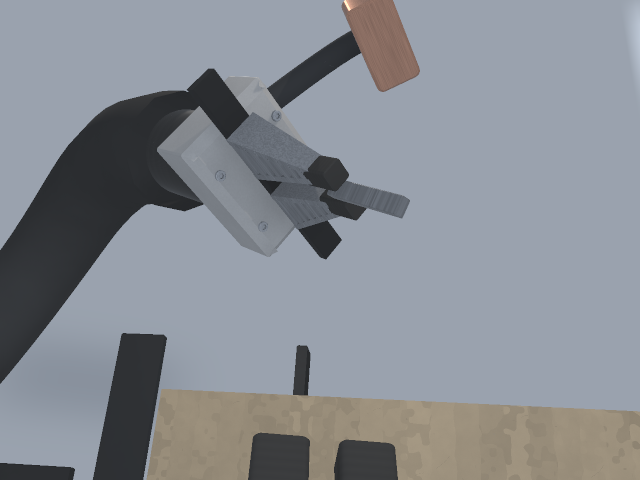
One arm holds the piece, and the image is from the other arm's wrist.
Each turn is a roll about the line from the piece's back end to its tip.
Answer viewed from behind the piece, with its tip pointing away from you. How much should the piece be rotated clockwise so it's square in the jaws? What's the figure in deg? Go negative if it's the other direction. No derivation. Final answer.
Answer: -20

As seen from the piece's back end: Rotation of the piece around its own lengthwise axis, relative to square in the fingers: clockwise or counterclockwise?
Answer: Clockwise

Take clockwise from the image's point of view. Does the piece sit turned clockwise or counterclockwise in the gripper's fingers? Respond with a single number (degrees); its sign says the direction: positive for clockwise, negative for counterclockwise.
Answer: -20

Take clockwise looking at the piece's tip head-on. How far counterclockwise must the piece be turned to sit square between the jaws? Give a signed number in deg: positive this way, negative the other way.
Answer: -20
